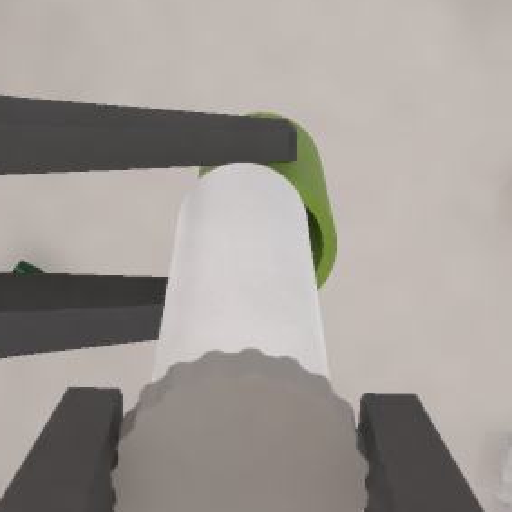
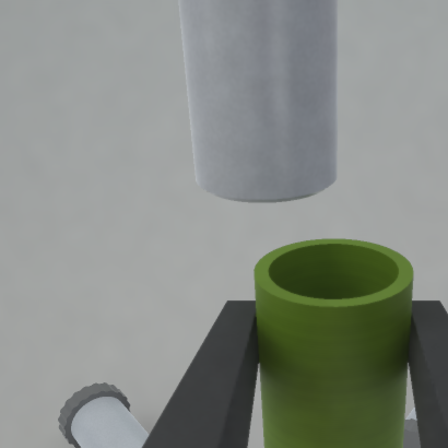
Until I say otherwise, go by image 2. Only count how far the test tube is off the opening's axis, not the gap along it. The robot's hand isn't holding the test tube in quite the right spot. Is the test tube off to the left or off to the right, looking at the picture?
It's off to the left.

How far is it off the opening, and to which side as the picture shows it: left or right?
12.0 mm to the left

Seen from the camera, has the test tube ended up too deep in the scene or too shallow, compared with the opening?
Too shallow

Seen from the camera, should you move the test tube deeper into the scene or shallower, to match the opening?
Deeper
